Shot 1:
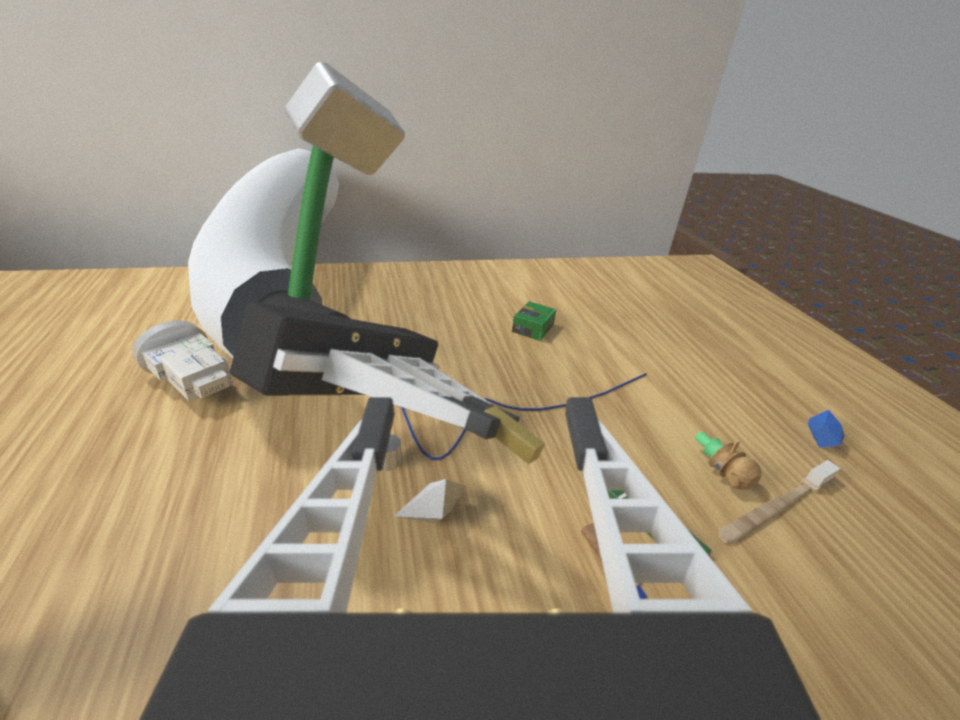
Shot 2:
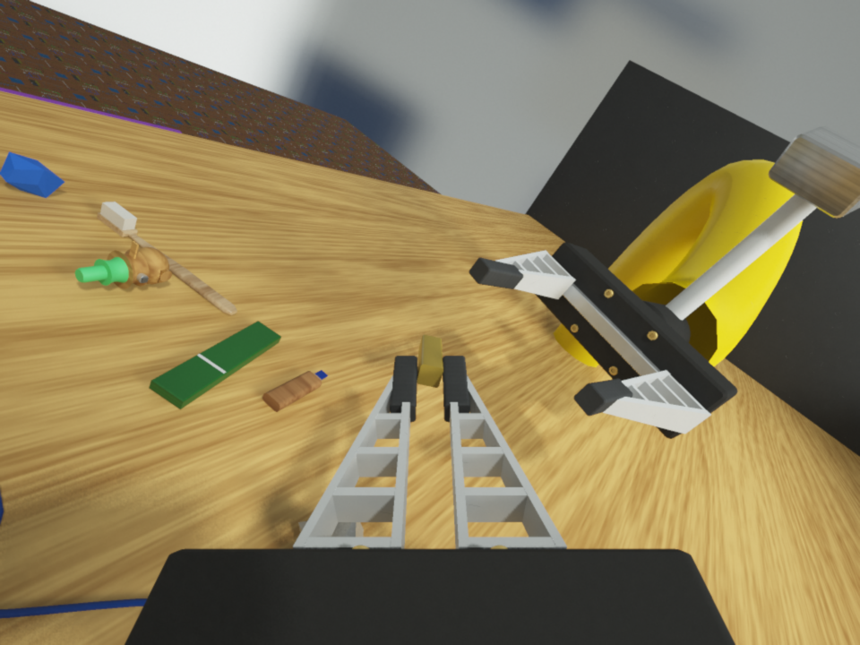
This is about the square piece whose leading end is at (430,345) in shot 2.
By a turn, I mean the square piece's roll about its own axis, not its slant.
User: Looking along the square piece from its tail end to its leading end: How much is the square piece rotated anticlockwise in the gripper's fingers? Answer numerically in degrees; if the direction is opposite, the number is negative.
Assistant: -13.4
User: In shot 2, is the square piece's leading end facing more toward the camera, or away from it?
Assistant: Away
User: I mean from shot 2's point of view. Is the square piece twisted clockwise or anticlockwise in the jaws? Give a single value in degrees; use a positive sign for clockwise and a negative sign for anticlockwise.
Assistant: 13.4
